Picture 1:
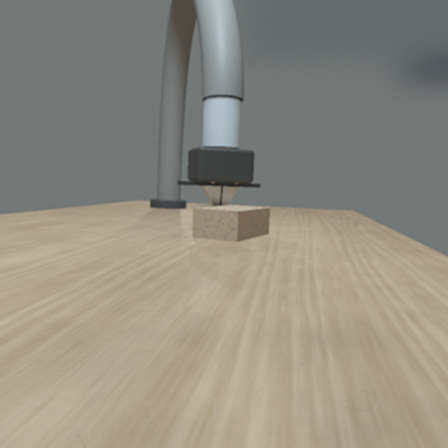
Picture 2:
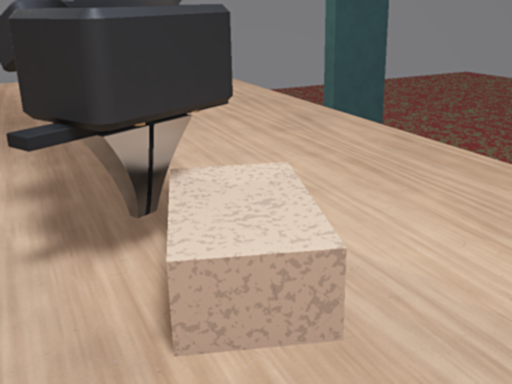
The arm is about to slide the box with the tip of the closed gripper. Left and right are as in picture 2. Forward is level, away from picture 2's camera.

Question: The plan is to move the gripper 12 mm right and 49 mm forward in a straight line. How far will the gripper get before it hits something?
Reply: About 3 mm
